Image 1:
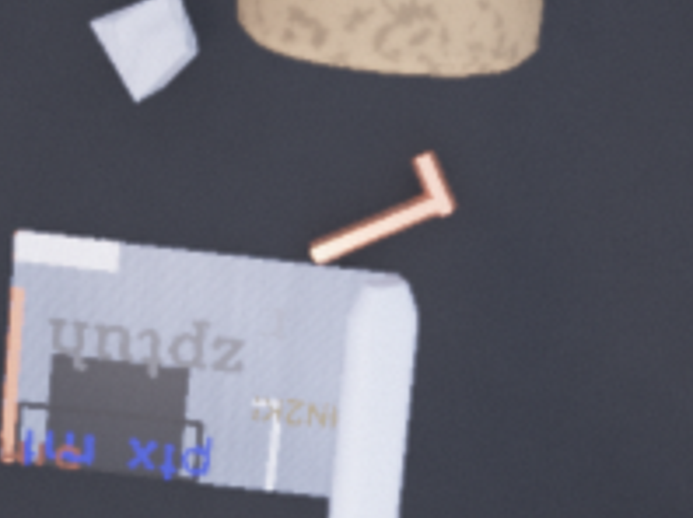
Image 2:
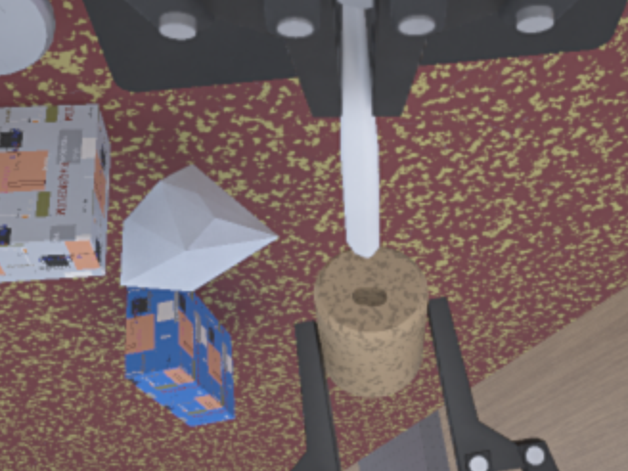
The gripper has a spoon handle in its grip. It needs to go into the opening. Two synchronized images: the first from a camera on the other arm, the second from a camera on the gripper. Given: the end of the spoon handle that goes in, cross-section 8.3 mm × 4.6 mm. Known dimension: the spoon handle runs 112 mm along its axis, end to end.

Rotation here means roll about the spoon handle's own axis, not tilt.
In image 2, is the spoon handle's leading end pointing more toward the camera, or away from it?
away
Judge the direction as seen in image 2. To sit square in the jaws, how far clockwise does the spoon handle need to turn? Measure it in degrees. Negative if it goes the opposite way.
-27
